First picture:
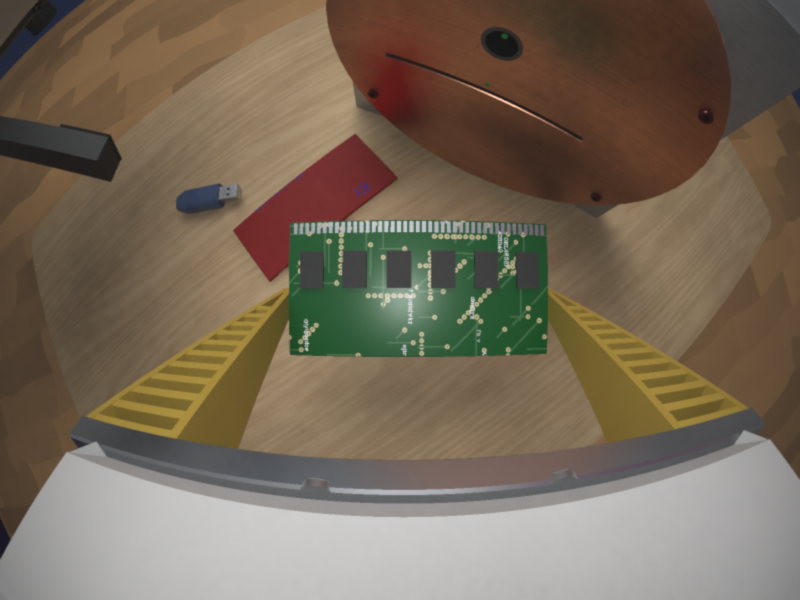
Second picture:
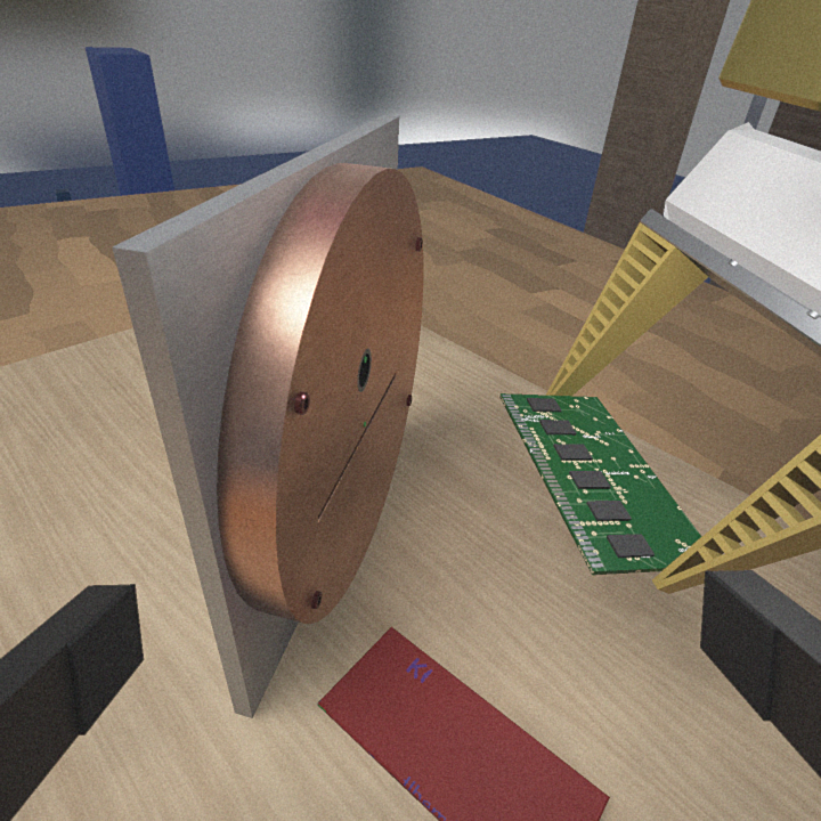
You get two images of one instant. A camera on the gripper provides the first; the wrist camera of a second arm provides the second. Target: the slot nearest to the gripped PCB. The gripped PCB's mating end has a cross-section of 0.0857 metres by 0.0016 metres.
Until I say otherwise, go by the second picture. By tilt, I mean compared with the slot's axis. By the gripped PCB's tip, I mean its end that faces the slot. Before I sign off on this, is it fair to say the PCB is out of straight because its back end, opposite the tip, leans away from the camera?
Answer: Yes
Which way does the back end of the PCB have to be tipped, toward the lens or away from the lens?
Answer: Toward the lens
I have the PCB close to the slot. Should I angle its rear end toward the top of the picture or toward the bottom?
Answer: Bottom
